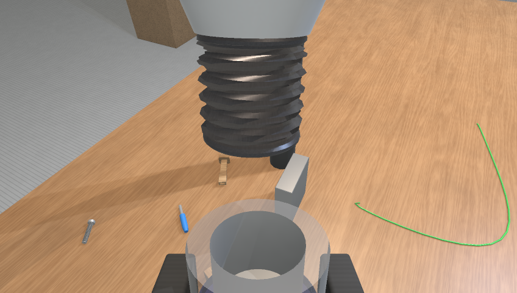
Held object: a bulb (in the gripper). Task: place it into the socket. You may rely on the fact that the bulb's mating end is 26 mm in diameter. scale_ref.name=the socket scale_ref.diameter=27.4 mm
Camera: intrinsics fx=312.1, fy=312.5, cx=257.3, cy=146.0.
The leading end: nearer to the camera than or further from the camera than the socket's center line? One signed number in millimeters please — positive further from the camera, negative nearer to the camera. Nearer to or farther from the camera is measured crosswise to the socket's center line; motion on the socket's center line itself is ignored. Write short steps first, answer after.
Leading end at (251, 137), socket at (257, 240)
Gap along the axis ≈ 29.7 mm
Pushed straight in, it lands at (252, 226)
Its miss has a component of 13.8 px further from the camera
Scale that way ≈ 2.32 px/mm
Offset = 13.8 / 2.32 = 5.9 mm
Final answer: 5.9
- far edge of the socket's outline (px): (257, 210)
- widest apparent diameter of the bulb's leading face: 90 px
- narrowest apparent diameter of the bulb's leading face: 36 px
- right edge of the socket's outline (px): (305, 239)
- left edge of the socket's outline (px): (210, 240)
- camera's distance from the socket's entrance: 9.3 cm
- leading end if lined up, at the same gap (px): (257, 146)
